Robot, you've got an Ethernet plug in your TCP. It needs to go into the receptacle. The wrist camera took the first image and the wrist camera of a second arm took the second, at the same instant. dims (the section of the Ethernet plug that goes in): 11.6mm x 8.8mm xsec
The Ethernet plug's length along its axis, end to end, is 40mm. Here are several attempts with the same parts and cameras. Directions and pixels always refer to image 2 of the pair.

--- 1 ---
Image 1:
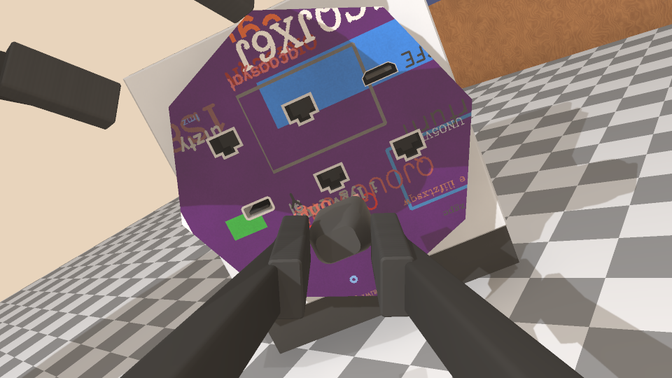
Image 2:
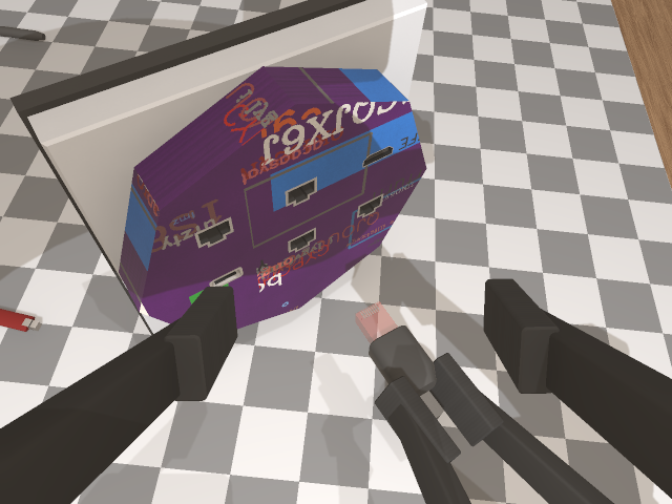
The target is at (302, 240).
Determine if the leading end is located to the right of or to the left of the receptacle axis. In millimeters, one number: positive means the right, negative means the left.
4
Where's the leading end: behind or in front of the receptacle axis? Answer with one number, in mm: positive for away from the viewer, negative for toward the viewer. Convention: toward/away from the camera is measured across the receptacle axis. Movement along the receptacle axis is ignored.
4
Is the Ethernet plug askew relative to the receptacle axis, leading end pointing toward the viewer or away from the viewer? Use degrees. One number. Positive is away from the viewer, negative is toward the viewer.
6
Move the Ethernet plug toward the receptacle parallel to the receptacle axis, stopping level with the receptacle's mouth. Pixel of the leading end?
(312, 238)
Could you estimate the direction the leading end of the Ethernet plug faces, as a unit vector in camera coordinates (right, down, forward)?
[-0.51, -0.70, 0.50]

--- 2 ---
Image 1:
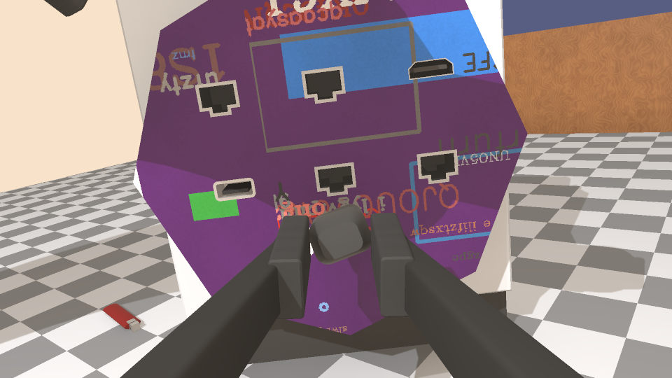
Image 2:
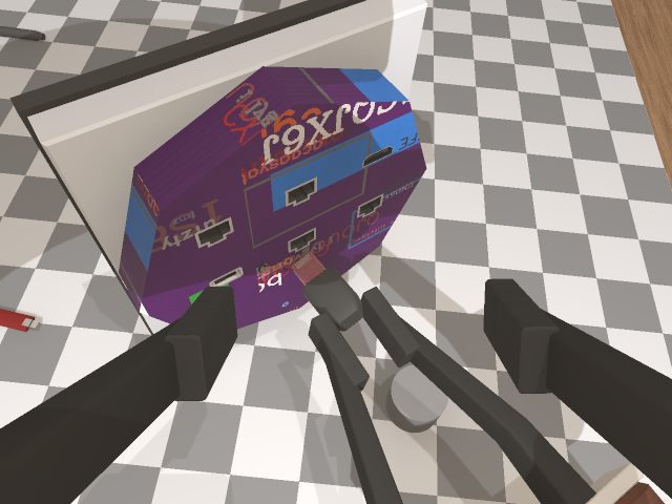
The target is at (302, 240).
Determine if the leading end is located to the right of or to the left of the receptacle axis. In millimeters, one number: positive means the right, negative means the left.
-6
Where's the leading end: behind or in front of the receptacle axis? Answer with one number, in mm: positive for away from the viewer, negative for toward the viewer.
16
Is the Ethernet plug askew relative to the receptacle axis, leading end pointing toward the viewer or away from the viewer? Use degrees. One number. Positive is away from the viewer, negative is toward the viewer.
10
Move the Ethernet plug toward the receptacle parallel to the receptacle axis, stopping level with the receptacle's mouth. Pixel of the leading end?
(301, 260)
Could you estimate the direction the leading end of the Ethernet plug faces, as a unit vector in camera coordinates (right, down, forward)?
[-0.56, -0.61, 0.56]

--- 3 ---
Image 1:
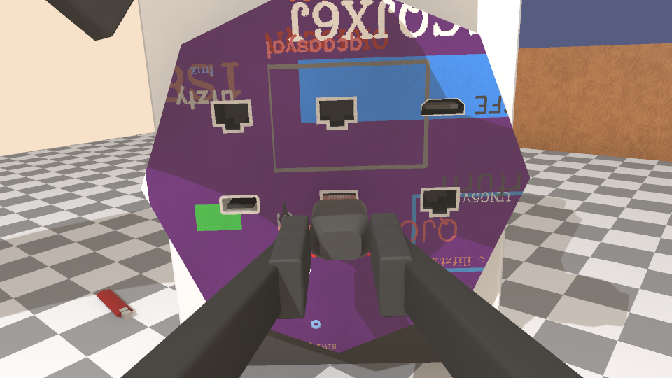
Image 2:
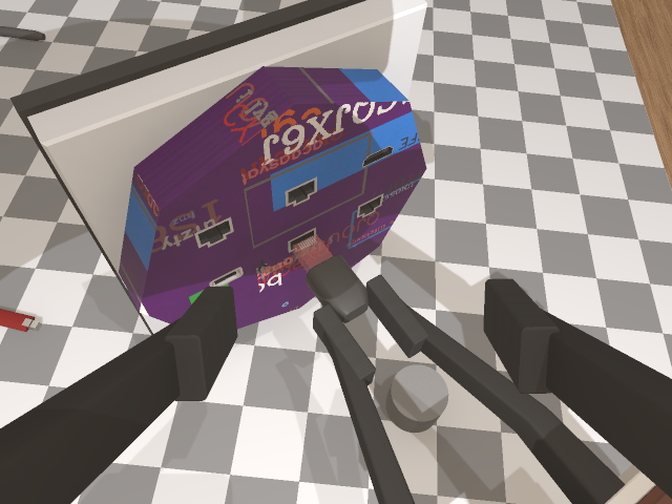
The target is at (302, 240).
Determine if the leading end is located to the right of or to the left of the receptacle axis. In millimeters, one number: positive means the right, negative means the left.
0
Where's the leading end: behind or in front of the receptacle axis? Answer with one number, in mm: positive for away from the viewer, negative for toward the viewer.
0
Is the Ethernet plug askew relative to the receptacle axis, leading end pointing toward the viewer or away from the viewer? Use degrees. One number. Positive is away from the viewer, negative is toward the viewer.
0
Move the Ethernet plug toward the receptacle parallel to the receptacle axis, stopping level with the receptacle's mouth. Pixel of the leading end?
(302, 240)
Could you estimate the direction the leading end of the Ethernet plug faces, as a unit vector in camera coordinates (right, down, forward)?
[-0.56, -0.72, 0.42]

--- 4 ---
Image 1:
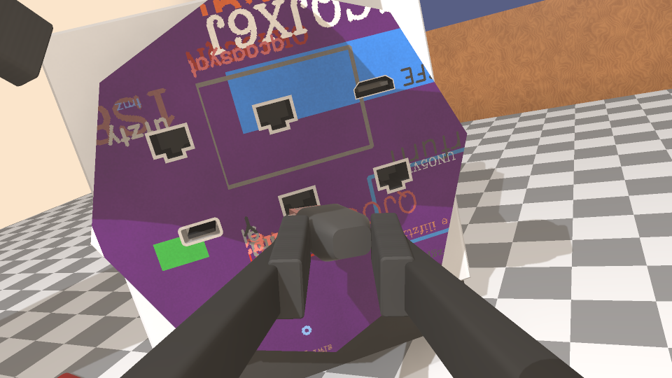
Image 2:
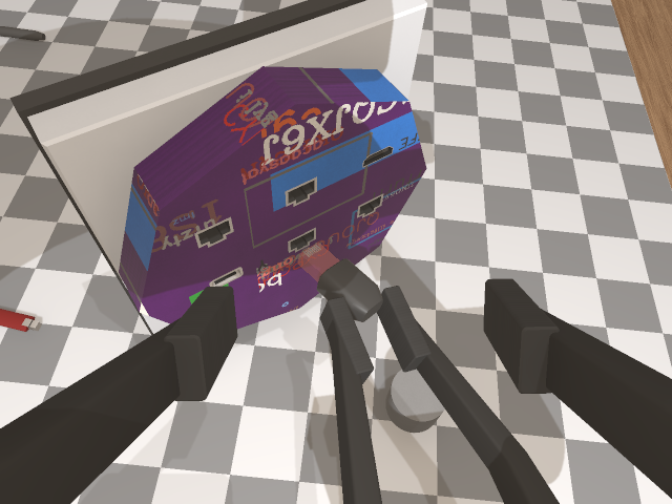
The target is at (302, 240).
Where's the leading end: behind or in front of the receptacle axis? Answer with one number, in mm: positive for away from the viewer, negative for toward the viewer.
4
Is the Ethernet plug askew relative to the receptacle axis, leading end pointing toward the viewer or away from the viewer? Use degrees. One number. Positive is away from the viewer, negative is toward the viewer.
-3
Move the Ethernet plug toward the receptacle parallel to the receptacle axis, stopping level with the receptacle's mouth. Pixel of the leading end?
(302, 245)
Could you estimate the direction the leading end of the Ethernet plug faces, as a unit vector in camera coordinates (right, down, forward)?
[-0.71, -0.62, 0.35]

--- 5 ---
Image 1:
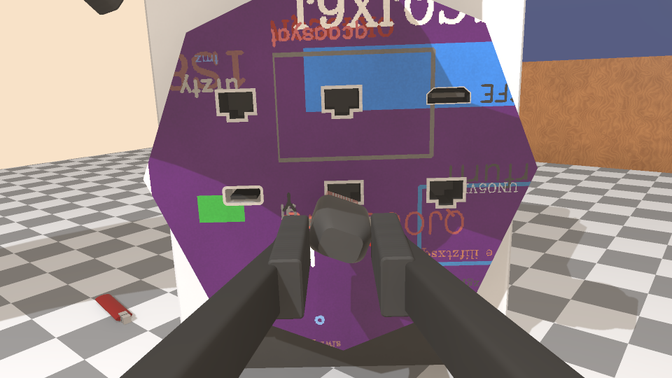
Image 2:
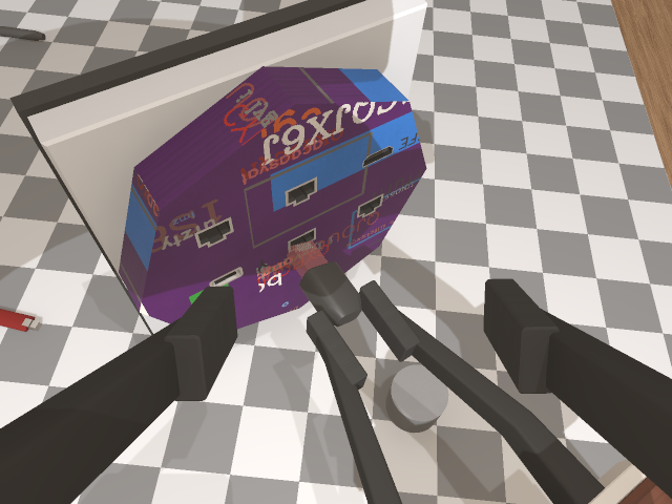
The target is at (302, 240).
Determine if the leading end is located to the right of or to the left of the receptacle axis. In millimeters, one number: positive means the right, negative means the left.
-3
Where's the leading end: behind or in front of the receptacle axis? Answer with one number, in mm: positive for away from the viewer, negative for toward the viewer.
3
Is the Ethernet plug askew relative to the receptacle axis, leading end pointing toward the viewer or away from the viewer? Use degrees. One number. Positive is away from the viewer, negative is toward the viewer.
-2
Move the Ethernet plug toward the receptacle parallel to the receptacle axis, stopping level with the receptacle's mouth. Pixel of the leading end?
(298, 247)
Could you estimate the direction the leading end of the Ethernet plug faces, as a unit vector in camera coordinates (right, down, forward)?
[-0.55, -0.74, 0.38]
